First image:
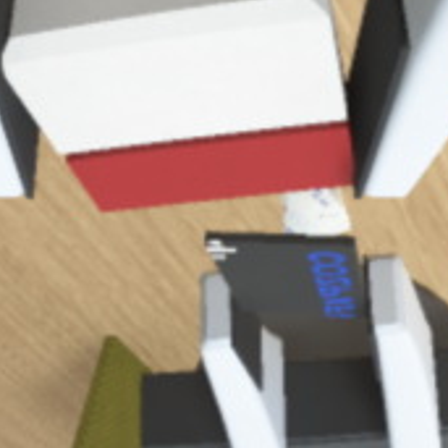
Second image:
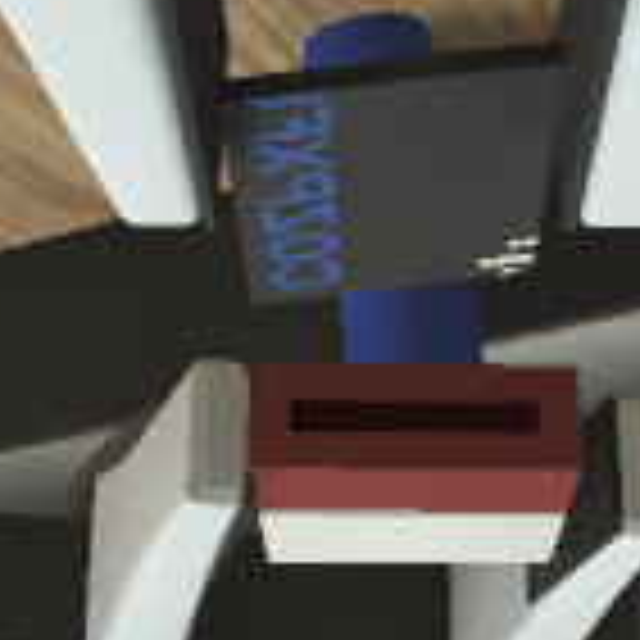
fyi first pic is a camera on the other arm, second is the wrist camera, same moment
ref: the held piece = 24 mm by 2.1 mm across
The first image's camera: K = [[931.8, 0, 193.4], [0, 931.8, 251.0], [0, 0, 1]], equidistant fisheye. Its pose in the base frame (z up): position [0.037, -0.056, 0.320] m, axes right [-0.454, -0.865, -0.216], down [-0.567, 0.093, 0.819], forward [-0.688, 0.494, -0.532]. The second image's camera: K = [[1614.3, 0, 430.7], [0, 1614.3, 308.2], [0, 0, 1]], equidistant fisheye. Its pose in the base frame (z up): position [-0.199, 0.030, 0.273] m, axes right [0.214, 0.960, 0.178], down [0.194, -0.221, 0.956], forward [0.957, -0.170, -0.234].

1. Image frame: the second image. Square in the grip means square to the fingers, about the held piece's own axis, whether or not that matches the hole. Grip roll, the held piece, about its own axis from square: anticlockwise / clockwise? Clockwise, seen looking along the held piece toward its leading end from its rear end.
Anticlockwise
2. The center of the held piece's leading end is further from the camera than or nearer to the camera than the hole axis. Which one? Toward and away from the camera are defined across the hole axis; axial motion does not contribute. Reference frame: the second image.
Further
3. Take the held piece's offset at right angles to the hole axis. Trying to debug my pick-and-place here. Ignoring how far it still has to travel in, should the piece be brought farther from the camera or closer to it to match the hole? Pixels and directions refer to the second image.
Closer
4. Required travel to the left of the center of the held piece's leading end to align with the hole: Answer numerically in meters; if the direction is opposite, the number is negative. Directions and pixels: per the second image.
-0.0029
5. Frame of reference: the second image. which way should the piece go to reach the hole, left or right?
right
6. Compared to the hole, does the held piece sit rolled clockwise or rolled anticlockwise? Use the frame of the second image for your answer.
Anticlockwise
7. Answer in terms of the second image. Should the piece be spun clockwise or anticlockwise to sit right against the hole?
clockwise
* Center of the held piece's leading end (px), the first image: (278, 238)
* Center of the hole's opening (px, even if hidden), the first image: (225, 160)
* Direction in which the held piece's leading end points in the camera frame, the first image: [-0.23, -0.41, -0.88]
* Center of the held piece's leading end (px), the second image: (390, 278)
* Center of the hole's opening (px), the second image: (415, 415)
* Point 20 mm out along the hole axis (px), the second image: (421, 334)
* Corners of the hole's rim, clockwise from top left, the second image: (291, 399), (540, 400), (541, 431), (290, 430)
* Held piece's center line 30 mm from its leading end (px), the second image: (392, 85)
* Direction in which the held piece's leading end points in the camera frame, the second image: [-0.02, 0.42, 0.91]
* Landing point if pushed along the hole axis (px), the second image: (387, 401)
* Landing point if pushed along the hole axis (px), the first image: (246, 147)
